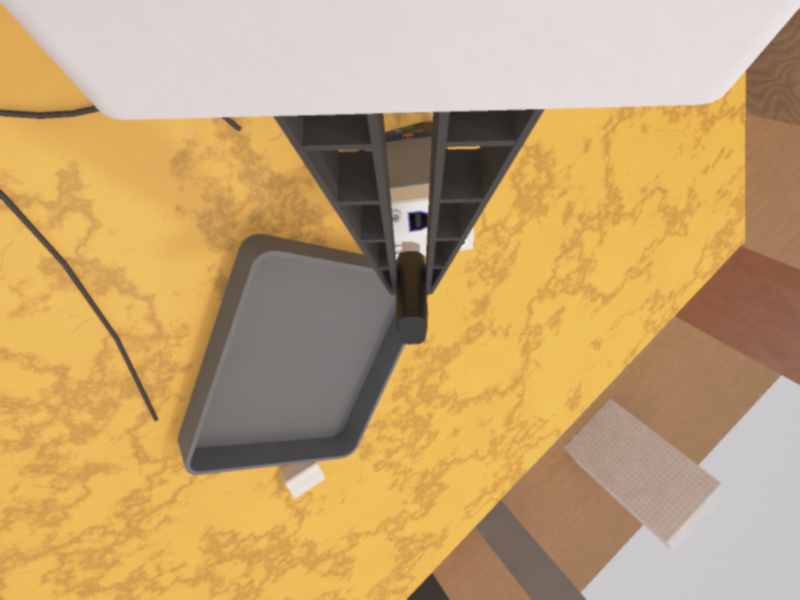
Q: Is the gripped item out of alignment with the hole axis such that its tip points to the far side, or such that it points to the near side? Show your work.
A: Tip at (410, 249)
50 mm back along its center line: (412, 329)
If it were straight, that would be at (435, 328)
The difference has a component of 6.0 px to the near side
At about 2.34 px/mm, that's 6.0 / 2.34 = 2.6 mm
Its back end leans asin(2.6 / 50) = 3° that way, so its tip points to the far side
Final answer: far side

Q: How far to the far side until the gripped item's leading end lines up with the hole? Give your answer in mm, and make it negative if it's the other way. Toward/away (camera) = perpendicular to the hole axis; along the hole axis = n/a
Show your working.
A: Tip at (410, 249), hole at (418, 221)
Gap along the axis ≈ 12.5 mm
Pushed straight in, it lands at (406, 234)
Its miss has a component of 8.9 px to the far side
Scale that way ≈ 2.06 px/mm
Offset = 8.9 / 2.06 = 4.3 mm
Final answer: -4.3
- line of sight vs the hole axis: 29°
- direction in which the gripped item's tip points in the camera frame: [0.01, -0.57, 0.82]
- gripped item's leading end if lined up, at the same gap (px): (424, 235)
